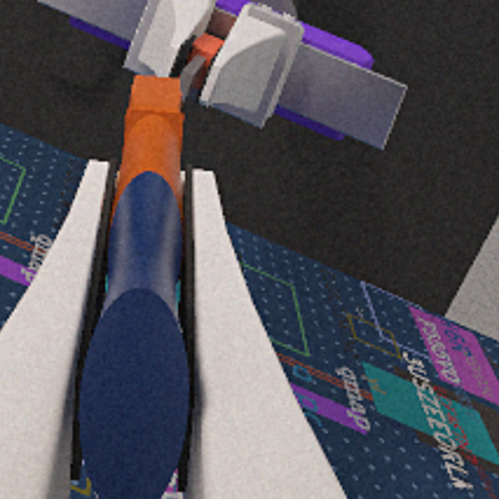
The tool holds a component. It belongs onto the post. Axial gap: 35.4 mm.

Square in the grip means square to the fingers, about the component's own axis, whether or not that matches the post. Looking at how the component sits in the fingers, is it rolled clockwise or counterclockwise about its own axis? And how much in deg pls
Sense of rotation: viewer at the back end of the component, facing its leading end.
0 degrees
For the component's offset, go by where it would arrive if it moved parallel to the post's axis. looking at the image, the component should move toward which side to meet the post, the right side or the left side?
the right side
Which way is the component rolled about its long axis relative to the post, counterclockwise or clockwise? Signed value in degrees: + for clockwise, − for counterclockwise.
-17
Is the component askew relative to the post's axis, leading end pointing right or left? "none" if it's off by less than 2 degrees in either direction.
left
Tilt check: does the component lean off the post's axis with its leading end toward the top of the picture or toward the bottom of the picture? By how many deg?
up, 2 degrees
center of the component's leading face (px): (155, 109)
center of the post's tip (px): (183, 85)
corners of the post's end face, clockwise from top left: (182, 70), (193, 75), (183, 101), (172, 96)
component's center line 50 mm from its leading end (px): (149, 189)
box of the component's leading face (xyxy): [129, 74, 180, 144]
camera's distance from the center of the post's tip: 20.1 cm
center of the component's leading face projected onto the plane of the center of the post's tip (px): (176, 83)
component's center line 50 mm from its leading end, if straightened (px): (101, 172)
